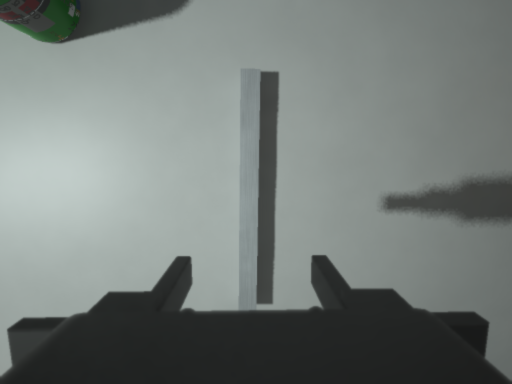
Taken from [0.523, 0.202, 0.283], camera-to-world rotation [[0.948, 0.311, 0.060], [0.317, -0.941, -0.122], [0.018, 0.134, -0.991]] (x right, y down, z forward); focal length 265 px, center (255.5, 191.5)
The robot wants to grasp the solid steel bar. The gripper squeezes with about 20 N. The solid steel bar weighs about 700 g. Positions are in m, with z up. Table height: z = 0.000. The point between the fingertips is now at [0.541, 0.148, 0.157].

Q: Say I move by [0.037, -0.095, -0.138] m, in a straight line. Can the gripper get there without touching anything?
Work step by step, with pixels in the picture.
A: Path of the gripper's tip: [251, 269] to [256, 304]
Height above the table: 0.157 m to 0.019 m
Nothing is in the way.
Answer: Yes

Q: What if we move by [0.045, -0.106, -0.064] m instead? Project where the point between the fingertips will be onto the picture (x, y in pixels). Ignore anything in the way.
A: [263, 373]

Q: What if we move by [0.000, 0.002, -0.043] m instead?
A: [252, 239]
